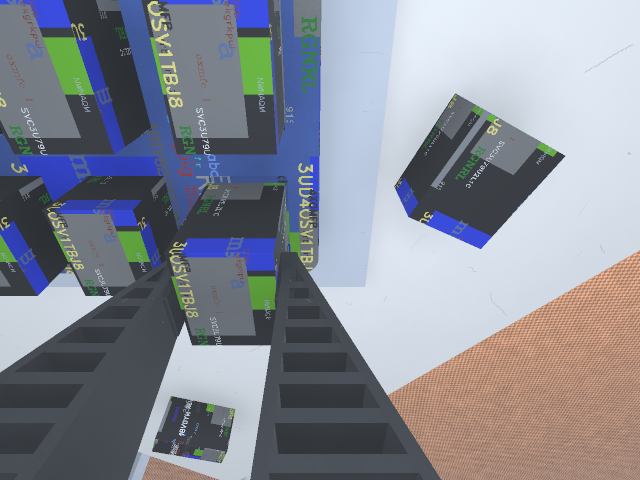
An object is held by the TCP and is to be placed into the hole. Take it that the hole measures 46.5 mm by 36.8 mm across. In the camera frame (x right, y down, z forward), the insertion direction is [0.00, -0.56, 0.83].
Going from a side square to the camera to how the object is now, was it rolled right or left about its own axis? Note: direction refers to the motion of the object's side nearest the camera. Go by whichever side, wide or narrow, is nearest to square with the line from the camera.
Left

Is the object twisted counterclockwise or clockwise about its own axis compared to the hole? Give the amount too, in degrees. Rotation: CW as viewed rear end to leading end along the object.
0.0°
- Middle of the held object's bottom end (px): [251, 225]
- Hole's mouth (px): [252, 219]
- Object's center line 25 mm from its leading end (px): [242, 255]
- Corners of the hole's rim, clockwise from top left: [208, 176], [287, 176], [290, 256], [223, 256]
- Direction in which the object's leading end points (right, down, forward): [0.00, -0.56, 0.83]
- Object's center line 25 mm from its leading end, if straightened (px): [242, 255]
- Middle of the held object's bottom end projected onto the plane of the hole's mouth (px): [252, 220]
